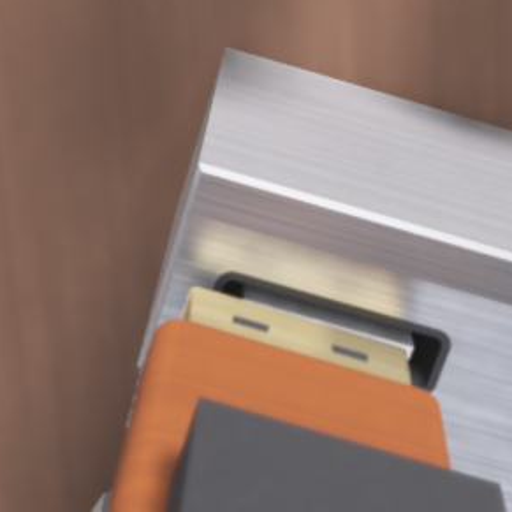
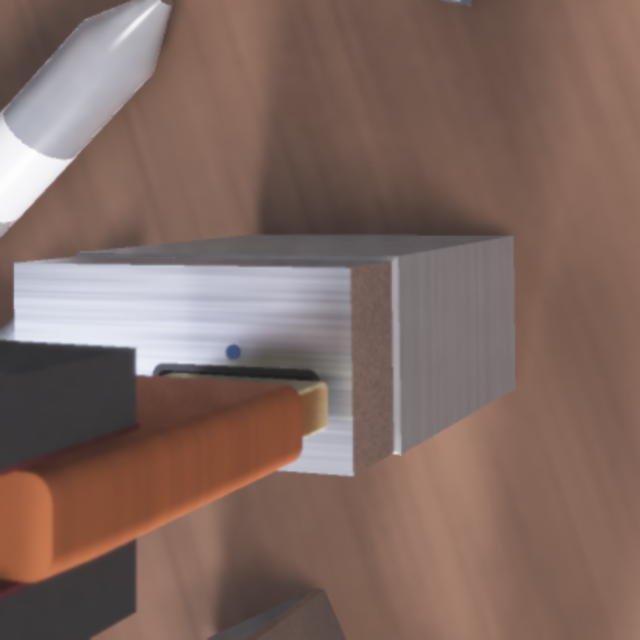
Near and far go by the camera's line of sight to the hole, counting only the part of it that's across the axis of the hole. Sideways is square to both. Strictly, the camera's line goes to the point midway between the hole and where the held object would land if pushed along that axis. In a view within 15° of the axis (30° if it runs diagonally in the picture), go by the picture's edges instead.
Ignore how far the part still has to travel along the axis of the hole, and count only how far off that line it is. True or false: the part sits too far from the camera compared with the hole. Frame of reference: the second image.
False
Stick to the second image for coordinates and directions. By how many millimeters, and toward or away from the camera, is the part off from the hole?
3.6 mm toward the camera.
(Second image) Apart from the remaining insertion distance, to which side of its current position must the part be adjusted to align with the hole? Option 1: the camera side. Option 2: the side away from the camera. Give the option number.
2
